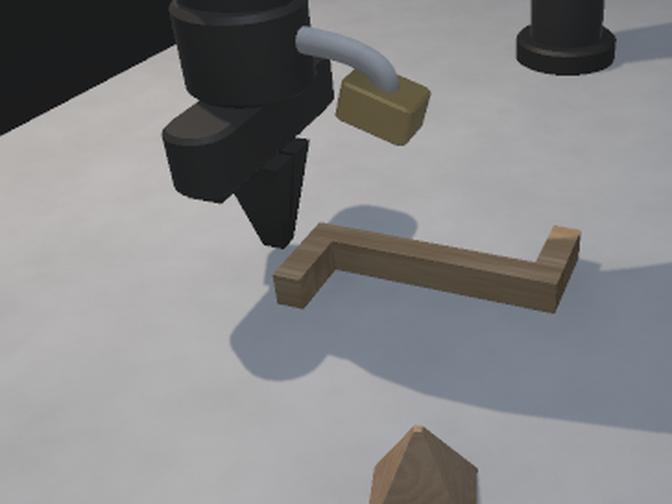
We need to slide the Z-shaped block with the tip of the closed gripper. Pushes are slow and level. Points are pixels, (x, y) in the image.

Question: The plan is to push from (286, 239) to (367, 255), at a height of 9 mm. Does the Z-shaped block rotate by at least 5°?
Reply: No
